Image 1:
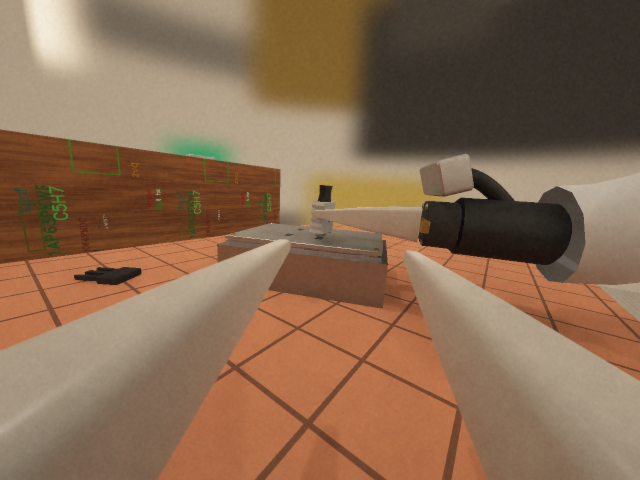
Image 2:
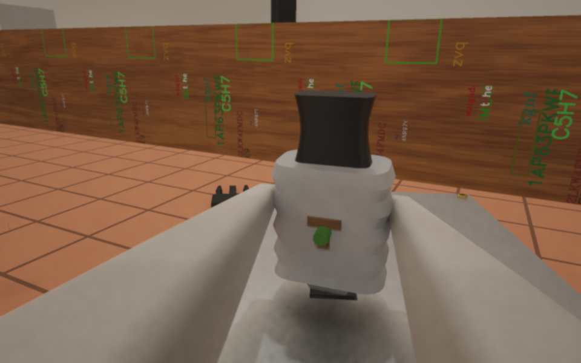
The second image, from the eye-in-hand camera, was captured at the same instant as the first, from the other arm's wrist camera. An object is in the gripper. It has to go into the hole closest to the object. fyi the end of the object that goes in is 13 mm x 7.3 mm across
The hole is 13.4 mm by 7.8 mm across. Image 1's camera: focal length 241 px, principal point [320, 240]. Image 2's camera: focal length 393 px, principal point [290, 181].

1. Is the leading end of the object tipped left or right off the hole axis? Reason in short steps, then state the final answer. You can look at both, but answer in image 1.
Leading end at [320, 235]
50 mm back along its center line: [325, 189]
If it were straight, that would be at [323, 189]
The difference has a component of 2.6 px right
At about 0.96 px/mm, that's 2.6 / 0.96 = 2.7 mm
Its rear end leans asin(2.7 / 50) = 3° that way, so its leading end points left
Answer: left

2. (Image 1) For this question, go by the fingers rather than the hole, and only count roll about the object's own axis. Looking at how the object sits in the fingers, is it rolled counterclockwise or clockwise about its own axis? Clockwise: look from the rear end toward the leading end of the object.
clockwise

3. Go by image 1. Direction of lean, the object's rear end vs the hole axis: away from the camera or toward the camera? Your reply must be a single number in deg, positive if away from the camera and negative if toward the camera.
-2

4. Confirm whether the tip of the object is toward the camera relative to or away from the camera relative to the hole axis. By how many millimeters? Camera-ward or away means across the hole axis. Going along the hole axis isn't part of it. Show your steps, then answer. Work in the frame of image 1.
Image 1: leading end at [320, 235], hole at [319, 238]
Image 2: leading end at [329, 285], hole at [332, 291]
Let g be the gap along the axis, d the offset away from image 1's camera, and s the offset to the right in image 1
s ≈ 1.0 mm
In image 1 it looks 2.3 mm out along the axis: 0.98 g + 0.19 d = 2.3
In image 2 it looks -1.0 mm across the axis (right is positive): 0.95 d + 0.3 s = -1.0
Solving: g = 2.6 mm, d = -1.4 mm
Answer: toward, 1.4 mm

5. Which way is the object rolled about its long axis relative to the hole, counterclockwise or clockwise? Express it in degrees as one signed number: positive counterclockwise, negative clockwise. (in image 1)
-15

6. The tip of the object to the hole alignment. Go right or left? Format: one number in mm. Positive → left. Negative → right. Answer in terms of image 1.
1.0

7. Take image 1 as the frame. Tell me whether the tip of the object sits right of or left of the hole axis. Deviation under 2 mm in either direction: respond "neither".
neither
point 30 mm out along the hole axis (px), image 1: [321, 210]
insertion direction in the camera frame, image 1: [-0.05, 0.98, 0.20]
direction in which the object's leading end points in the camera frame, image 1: [-0.11, 0.97, 0.24]
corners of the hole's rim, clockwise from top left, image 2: [310, 283], [355, 285], [357, 300], [309, 298]
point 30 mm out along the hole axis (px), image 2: [338, 193]
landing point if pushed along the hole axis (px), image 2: [329, 293]
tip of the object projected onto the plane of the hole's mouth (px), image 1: [320, 238]

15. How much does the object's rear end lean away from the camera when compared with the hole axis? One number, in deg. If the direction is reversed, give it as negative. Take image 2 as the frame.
-4

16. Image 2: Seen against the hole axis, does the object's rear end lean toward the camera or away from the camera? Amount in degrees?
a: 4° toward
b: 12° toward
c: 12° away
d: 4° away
a
